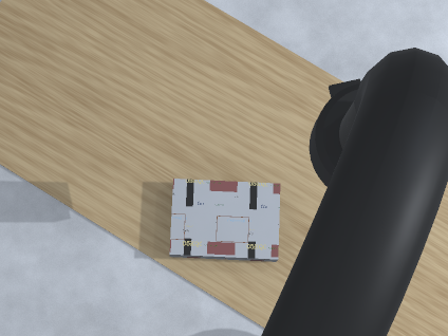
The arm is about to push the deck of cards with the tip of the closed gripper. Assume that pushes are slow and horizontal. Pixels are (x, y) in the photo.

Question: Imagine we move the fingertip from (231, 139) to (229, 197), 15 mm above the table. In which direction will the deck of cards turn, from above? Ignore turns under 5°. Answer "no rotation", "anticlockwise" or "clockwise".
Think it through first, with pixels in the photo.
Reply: In the photo, it goes mostly down.
The center of mass is at (224, 220).
The push's line passes through the center of mass.
Pushing down, through the center of mass, slides it with almost no turn.
Answer: no rotation
